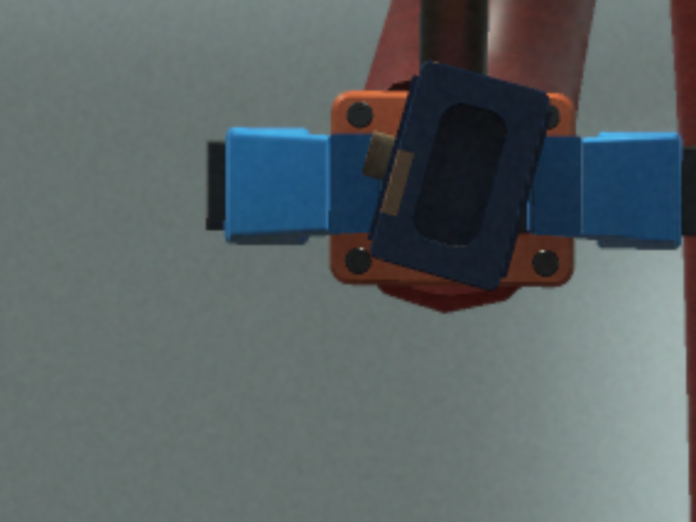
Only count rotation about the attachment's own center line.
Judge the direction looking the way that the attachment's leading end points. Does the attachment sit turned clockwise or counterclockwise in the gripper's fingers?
Counterclockwise

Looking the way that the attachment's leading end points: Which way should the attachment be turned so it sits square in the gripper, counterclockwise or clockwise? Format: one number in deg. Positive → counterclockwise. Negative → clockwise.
-15

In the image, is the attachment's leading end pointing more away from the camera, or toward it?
Toward
